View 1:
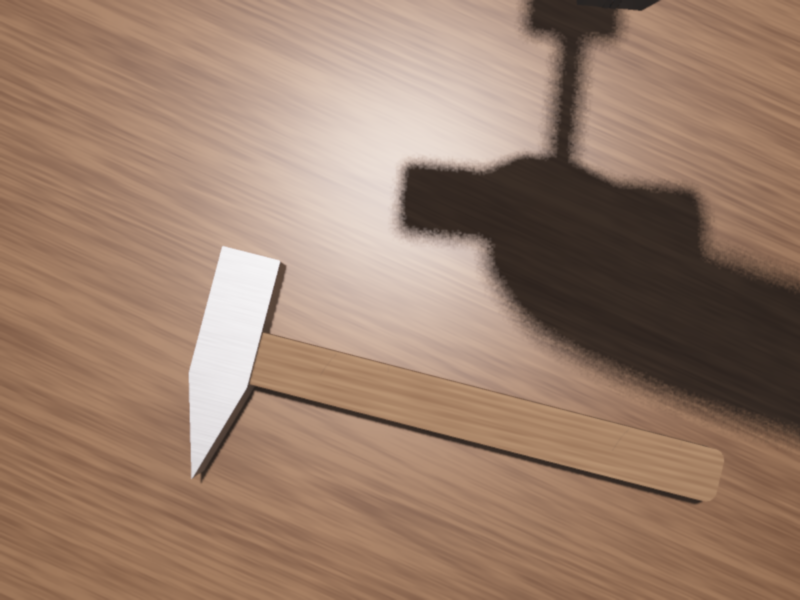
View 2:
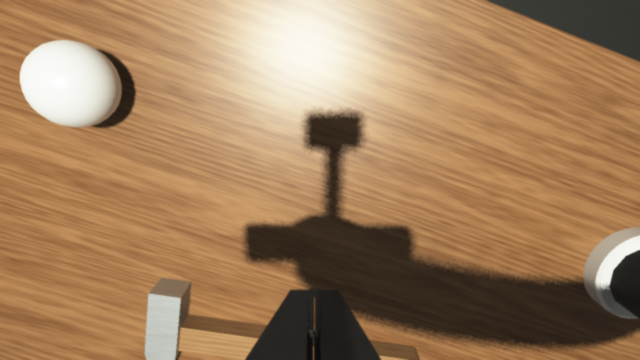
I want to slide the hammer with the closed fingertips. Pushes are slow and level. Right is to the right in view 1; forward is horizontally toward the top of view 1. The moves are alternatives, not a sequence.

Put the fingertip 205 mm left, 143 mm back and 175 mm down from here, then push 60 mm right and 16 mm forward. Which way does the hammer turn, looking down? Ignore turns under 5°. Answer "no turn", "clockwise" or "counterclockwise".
no turn

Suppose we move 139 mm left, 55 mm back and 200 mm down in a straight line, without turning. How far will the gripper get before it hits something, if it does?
About 229 mm

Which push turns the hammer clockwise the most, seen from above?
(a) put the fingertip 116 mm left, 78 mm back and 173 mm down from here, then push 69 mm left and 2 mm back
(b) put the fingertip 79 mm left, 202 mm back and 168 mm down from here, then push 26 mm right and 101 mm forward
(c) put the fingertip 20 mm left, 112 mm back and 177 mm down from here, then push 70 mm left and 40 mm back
(c)
